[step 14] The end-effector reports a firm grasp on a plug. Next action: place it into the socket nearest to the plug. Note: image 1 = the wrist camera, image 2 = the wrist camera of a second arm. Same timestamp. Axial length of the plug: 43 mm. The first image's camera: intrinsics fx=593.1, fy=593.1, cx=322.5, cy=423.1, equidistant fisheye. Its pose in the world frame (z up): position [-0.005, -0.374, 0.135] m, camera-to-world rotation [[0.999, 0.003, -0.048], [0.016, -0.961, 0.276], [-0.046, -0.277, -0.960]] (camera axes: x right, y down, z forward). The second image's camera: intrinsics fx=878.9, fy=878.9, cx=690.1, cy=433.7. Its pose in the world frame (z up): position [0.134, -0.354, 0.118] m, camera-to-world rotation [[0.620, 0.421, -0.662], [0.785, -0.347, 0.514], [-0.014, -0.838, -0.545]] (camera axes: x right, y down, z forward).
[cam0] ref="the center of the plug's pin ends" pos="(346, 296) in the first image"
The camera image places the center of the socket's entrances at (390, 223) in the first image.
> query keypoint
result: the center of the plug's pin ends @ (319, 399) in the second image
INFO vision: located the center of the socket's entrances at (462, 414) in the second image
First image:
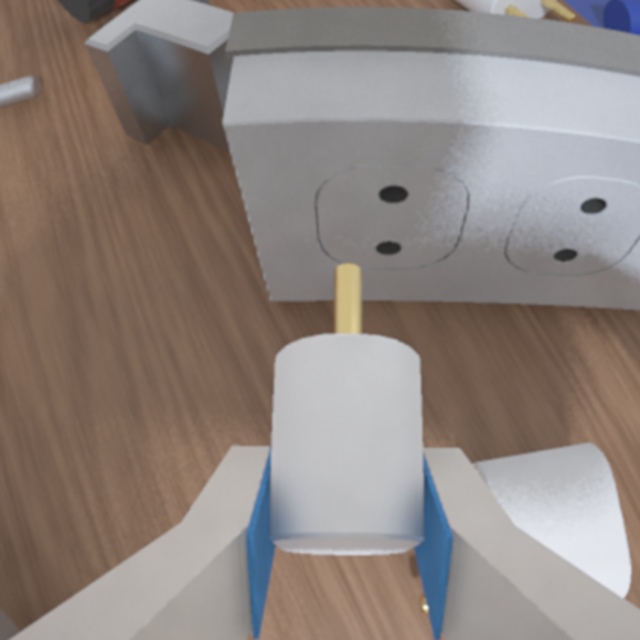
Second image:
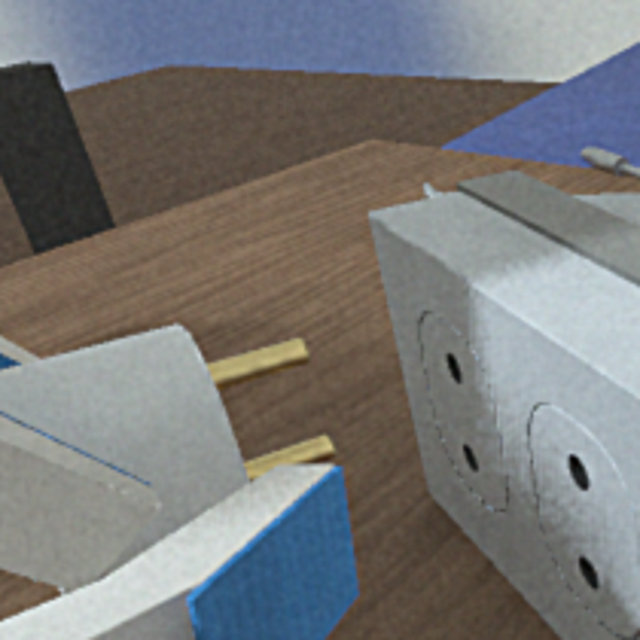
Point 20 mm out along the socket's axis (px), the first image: (394, 310)
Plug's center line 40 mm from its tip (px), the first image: (345, 526)
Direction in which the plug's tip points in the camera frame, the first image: [0.02, -0.96, 0.28]
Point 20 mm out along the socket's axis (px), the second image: (353, 454)
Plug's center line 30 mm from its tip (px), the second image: (121, 463)
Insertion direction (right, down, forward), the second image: [0.78, -0.35, 0.51]
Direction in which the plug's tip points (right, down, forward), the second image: [0.78, -0.35, 0.51]
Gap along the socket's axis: 20.8 mm
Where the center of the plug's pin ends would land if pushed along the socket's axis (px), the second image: (434, 361)
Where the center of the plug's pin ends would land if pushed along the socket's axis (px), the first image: (346, 202)

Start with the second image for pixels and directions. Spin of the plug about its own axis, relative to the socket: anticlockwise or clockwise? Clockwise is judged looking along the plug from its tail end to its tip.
Clockwise

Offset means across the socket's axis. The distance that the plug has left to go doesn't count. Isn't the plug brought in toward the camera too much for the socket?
No

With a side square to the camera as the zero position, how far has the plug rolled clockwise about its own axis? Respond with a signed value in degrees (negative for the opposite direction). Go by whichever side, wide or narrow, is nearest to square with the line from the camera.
30

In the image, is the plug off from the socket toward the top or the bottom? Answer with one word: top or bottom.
top

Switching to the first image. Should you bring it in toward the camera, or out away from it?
Out away from it

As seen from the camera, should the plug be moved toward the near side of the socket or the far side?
far

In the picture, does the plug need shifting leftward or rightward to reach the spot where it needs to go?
It needs shifting rightward.
